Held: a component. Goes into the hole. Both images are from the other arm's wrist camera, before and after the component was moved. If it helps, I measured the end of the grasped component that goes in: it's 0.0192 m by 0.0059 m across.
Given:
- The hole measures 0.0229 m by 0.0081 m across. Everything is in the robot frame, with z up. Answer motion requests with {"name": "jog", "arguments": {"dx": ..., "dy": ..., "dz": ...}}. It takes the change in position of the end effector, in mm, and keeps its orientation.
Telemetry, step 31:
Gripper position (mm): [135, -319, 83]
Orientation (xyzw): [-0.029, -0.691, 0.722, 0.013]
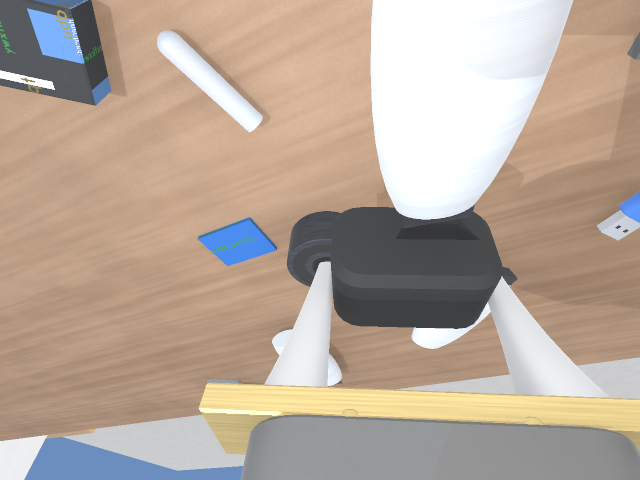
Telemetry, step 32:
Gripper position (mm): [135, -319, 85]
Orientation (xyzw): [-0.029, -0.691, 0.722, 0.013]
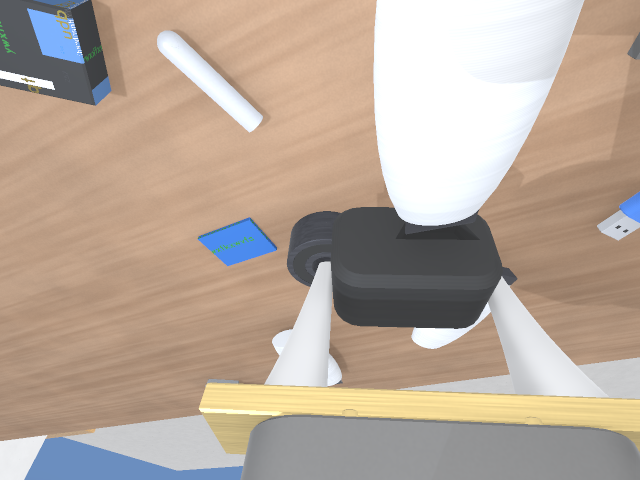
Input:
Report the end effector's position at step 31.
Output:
[135, -319, 83]
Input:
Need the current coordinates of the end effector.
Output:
[135, -319, 85]
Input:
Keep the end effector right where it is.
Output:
{"name": "jog", "arguments": {"dx": 0, "dy": 0, "dz": 0}}
